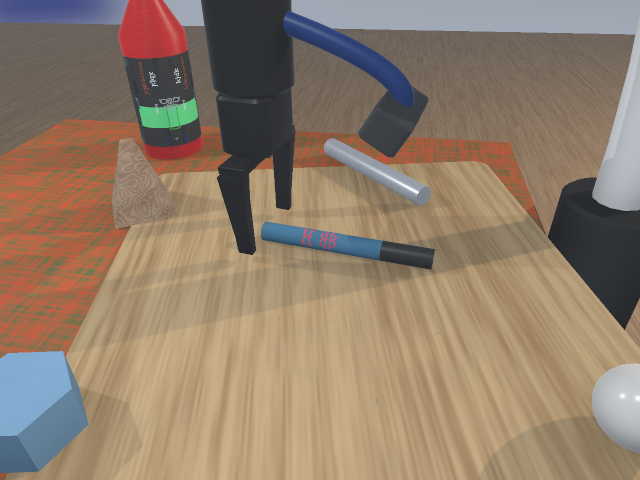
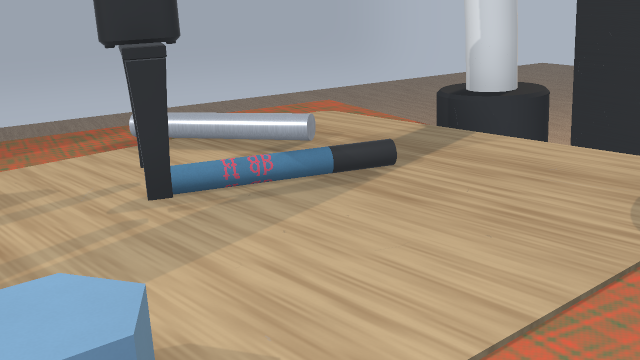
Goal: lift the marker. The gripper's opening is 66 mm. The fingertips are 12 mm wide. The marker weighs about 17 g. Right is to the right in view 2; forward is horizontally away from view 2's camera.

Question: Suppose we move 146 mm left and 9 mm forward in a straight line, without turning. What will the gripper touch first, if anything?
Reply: The wooden pyramid
